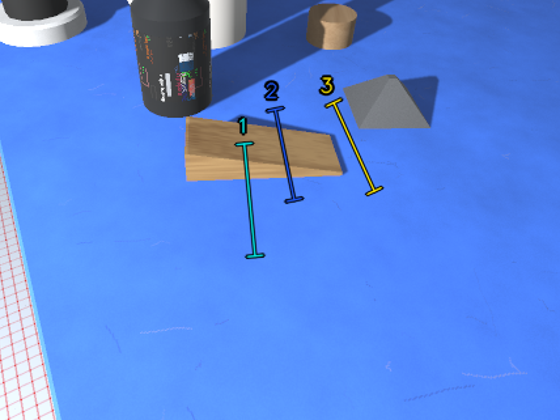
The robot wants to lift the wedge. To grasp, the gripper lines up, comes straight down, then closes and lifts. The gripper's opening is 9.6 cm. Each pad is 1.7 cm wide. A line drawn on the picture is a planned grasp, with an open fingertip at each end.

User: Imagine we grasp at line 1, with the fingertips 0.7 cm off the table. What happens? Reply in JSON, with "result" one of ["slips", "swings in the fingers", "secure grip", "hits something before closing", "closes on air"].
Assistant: {"result": "hits something before closing"}
